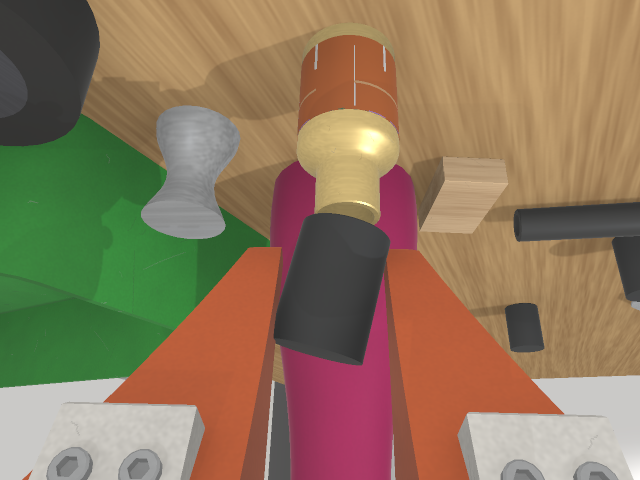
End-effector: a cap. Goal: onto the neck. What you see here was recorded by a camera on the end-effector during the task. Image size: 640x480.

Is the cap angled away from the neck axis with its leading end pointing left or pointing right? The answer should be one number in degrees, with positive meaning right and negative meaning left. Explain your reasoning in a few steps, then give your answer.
Leading end at [346, 232]
20 mm back along its center line: [321, 326]
If it were straight, that would be at [345, 327]
The difference has a component of 24.4 px left
At about 5.24 px/mm, that's 24.4 / 5.24 = 4.7 mm
Its rear end leans asin(4.7 / 20) = 14° that way, so its leading end points right
Final answer: +14

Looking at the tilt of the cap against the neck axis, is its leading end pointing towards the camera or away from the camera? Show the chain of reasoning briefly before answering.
If it were straight, the cap would be seen about 63° from end-on
It's seen about 70° from end-on
Its rear end leans 70 - 63 = 7° away from the camera, so its leading end points towards the camera
Final answer: Towards

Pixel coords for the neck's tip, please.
[347, 217]

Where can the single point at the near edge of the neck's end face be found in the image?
[347, 201]

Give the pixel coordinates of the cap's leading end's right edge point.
[390, 242]

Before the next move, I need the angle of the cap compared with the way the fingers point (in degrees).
29°

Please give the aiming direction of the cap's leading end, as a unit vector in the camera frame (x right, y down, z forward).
[0.26, -0.91, 0.32]

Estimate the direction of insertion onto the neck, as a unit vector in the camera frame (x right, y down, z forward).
[0.03, -0.90, 0.43]

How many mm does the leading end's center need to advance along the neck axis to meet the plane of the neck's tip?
3.2 mm

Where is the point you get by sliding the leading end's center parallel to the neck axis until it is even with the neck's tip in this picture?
[346, 218]
